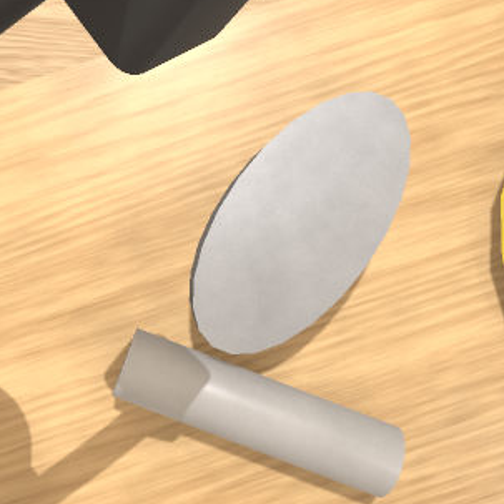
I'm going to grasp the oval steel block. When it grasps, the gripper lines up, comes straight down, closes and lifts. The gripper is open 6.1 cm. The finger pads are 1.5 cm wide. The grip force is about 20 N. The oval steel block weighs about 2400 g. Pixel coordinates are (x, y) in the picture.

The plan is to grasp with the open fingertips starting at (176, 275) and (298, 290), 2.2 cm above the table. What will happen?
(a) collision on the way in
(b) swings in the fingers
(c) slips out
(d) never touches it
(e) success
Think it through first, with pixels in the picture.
Way in: a finger hits the oval steel block at (309, 280).
Answer: a
